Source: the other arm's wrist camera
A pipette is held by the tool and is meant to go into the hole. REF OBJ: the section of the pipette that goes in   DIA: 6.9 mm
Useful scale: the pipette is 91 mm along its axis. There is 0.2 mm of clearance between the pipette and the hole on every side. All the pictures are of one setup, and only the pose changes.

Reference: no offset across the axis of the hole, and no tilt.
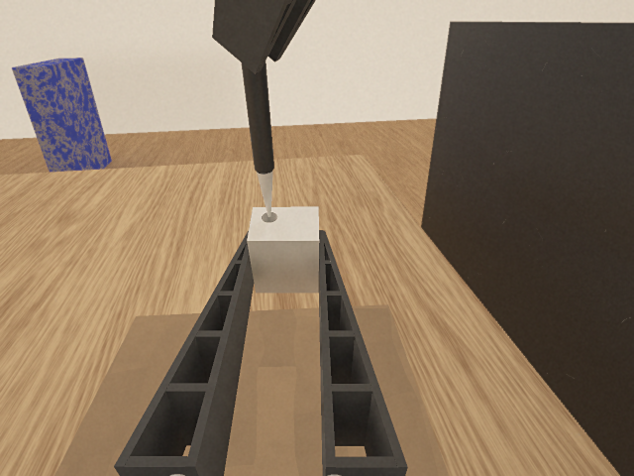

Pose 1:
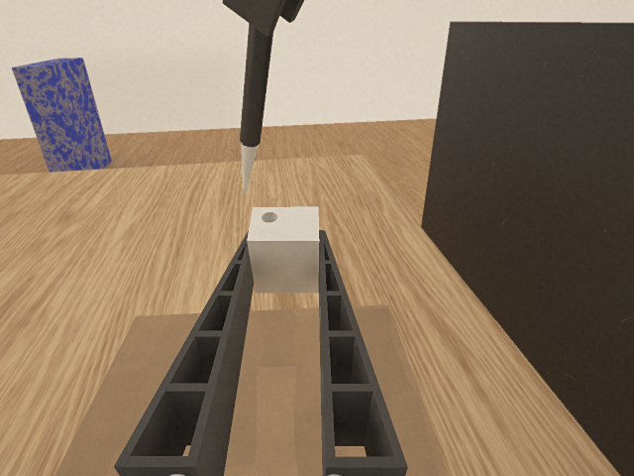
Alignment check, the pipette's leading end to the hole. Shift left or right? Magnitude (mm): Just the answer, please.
right, 9.6 mm
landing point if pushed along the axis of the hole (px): (247, 211)
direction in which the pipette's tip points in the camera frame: [-0.19, 0.73, 0.66]

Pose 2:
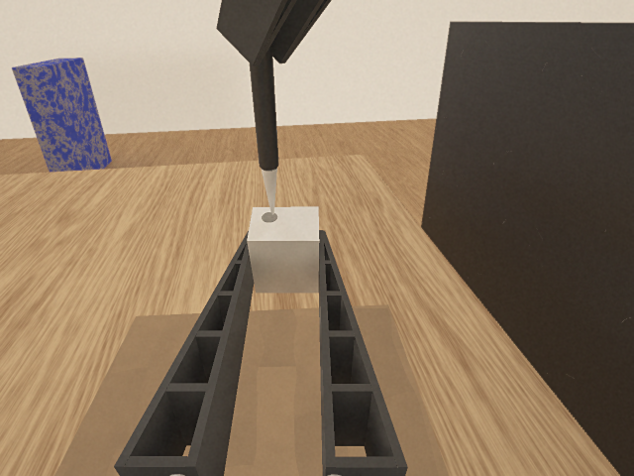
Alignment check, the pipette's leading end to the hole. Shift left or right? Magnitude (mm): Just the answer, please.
left, 1.6 mm
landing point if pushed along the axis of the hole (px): (272, 213)
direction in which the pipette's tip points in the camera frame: [-0.01, 0.74, 0.67]

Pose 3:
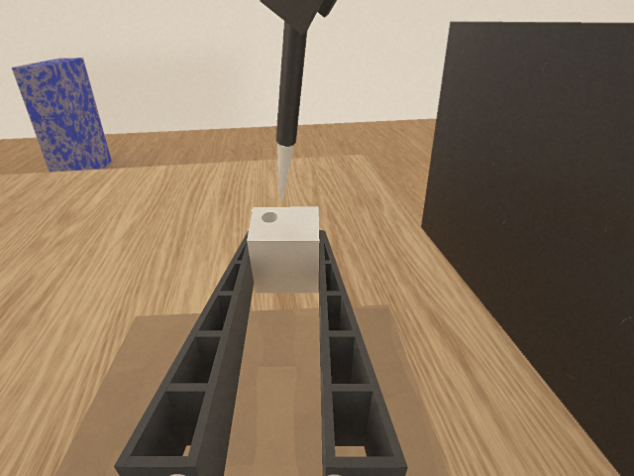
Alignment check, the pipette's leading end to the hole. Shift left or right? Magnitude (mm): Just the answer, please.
left, 5.8 mm
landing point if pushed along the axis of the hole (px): (282, 216)
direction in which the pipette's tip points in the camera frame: [-0.12, 0.83, 0.54]

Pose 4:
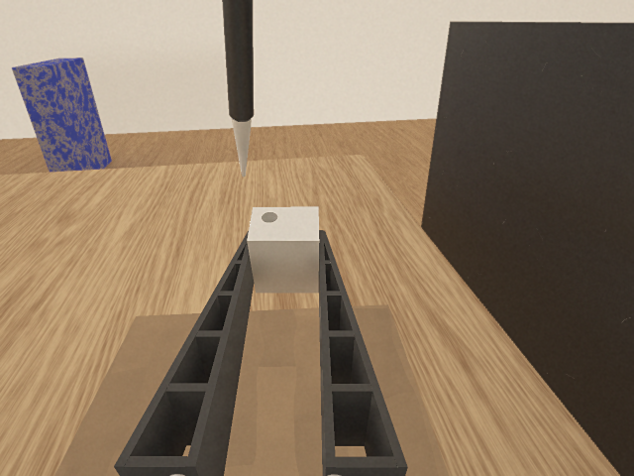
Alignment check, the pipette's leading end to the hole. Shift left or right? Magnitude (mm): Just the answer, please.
right, 8.5 mm
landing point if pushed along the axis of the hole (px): (251, 231)
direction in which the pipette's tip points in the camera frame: [-0.10, 0.69, 0.72]

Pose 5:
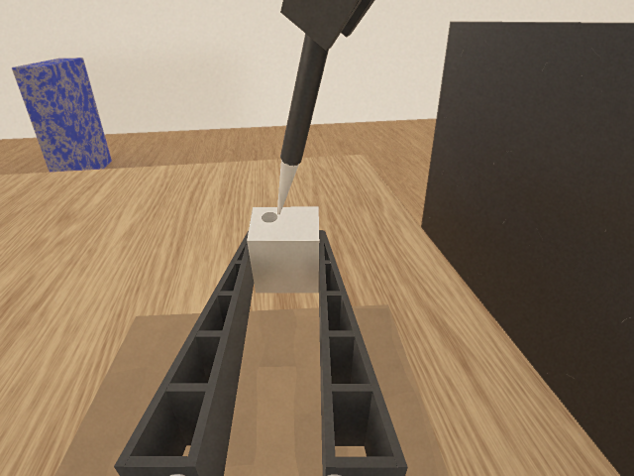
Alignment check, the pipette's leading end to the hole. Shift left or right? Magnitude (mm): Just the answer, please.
left, 4.0 mm
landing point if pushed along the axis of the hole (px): (280, 232)
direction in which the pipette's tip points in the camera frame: [-0.22, 0.76, 0.61]

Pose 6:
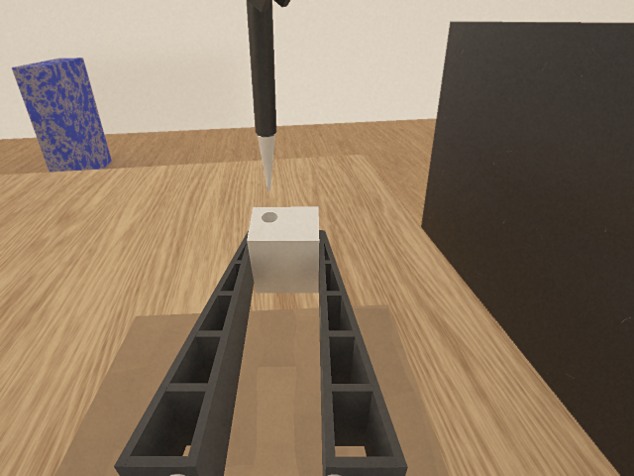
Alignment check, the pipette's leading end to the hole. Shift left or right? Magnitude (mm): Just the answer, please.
left, 1.0 mm
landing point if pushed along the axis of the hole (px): (271, 218)
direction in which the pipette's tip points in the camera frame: [-0.02, 0.79, 0.61]

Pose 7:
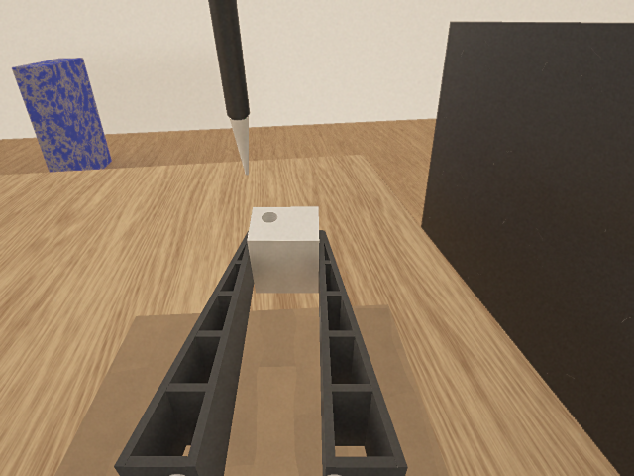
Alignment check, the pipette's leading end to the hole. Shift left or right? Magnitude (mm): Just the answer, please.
right, 7.3 mm
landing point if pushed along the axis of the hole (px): (253, 220)
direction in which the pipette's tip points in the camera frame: [0.01, 0.73, 0.69]
